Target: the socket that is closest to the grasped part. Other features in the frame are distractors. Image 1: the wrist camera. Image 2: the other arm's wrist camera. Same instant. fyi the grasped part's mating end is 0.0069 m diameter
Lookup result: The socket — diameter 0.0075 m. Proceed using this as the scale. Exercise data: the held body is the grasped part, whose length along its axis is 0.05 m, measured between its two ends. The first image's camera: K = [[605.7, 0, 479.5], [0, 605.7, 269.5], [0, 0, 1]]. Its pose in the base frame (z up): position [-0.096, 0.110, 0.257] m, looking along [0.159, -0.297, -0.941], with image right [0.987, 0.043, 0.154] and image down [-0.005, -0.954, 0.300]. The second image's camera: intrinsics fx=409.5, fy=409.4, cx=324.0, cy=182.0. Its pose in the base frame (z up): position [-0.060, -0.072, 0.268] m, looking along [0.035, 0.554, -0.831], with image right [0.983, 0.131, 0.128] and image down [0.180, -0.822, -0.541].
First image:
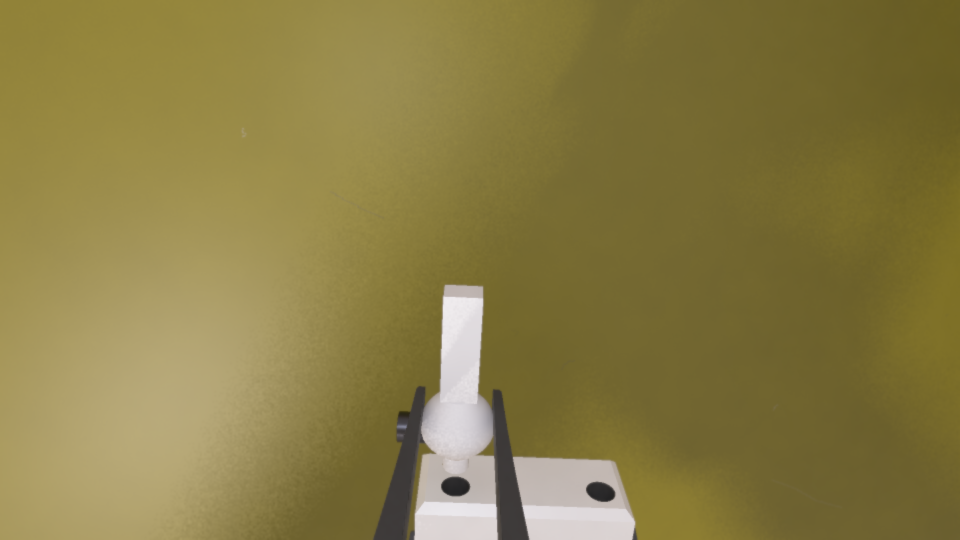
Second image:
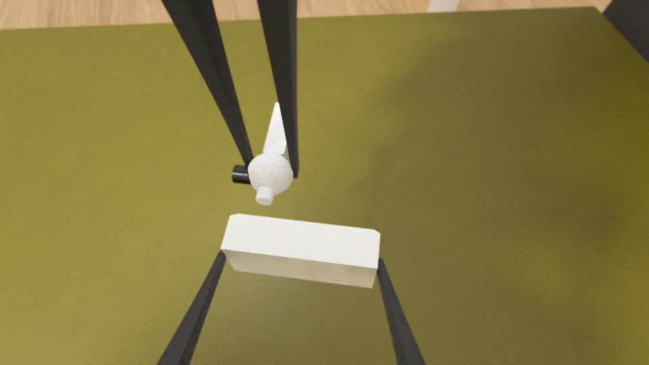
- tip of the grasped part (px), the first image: [455, 465]
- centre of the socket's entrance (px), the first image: [455, 486]
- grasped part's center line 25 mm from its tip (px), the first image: [459, 384]
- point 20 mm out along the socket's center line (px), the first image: [458, 424]
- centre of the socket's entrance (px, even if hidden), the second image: [260, 223]
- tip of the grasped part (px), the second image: [263, 201]
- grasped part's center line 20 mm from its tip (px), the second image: [273, 161]
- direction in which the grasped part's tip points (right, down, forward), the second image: [-0.14, 0.85, -0.51]
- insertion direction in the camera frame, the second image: [-0.14, 0.85, -0.51]
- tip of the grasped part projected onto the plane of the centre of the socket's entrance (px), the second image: [259, 220]
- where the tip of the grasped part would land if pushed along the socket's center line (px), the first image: [454, 492]
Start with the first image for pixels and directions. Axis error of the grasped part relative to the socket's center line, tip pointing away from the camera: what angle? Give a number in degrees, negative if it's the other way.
0
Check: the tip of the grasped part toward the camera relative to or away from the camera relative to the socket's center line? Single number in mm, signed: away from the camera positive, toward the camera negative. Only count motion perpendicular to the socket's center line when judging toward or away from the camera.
-2
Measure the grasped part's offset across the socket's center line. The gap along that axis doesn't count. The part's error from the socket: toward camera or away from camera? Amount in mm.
Toward camera, 2 mm.
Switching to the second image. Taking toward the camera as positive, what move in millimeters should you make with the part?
-2 mm
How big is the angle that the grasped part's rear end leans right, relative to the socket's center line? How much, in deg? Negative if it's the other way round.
0
